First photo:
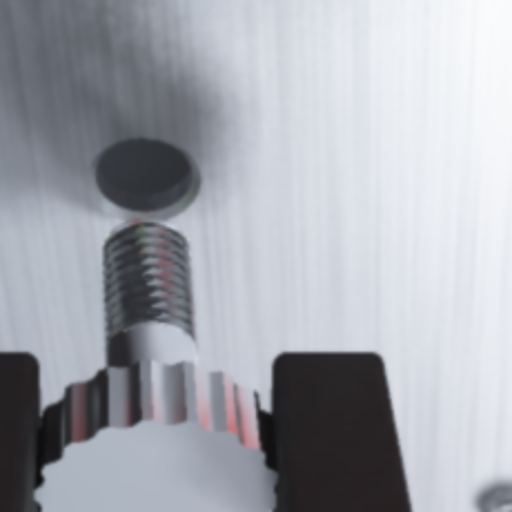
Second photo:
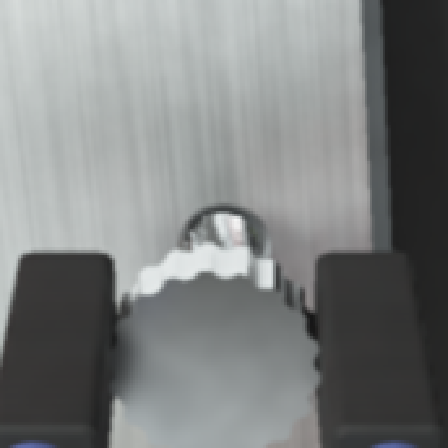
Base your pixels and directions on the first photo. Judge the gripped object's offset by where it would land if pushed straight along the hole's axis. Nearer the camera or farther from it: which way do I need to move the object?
Nearer the camera.

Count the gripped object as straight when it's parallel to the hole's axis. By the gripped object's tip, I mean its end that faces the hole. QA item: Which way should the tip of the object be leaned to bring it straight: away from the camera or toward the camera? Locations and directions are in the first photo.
The tip should be leaned 2° away from the camera.

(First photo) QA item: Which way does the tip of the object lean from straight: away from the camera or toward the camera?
The tip leans 2° toward the camera.

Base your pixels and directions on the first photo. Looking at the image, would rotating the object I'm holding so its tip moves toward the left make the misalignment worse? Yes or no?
Yes

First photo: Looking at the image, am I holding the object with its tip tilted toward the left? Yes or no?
Yes

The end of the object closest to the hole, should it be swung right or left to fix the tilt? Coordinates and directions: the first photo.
It should be swung right.
